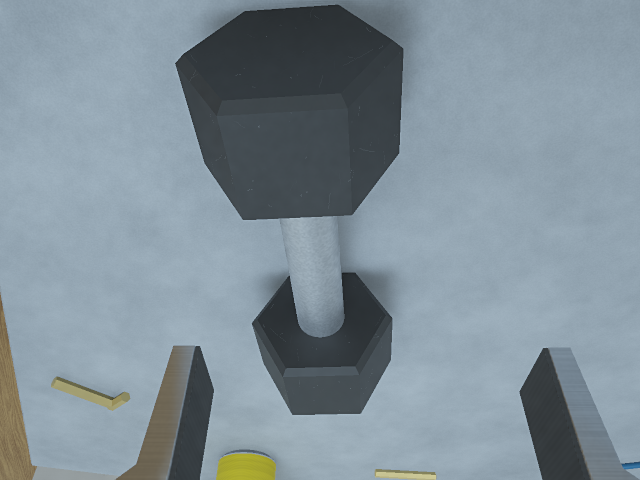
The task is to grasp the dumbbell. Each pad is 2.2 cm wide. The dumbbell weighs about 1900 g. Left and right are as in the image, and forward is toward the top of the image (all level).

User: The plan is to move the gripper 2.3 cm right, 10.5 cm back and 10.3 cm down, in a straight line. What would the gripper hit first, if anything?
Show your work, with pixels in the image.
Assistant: Path of the gripper's tip: [368, 369] to [388, 295]
Height above the table: 12.3 cm to 1.9 cm
After 11.8 cm, a finger hits the dumbbell at [298, 289].
Answer: The dumbbell
